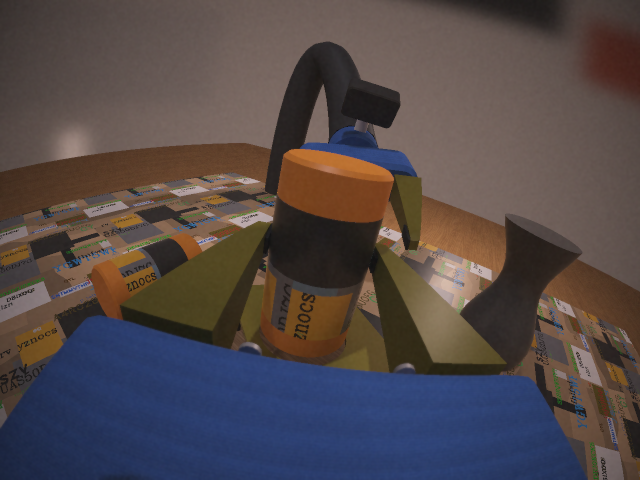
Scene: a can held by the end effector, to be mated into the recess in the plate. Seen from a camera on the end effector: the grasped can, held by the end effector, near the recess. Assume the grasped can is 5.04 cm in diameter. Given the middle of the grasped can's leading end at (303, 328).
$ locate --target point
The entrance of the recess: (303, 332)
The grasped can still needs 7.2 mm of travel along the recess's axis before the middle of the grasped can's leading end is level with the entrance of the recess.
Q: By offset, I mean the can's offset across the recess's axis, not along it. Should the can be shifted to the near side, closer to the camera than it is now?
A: No

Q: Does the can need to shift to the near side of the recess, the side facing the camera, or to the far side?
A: far

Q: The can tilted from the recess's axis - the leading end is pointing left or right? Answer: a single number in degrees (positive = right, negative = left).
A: -0.3

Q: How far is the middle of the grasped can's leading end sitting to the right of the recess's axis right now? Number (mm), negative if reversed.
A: -0.8
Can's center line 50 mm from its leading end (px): (319, 252)
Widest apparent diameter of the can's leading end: 79 px
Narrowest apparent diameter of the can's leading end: 51 px
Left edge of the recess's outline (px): (260, 323)
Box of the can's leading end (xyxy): [263, 303, 341, 356]
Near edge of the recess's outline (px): (296, 364)
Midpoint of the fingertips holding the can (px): (321, 239)
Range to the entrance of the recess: 18.2 cm
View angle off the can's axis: 49.1°
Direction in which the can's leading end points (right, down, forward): [-0.20, 0.89, 0.41]
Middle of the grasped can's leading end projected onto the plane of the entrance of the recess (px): (301, 336)
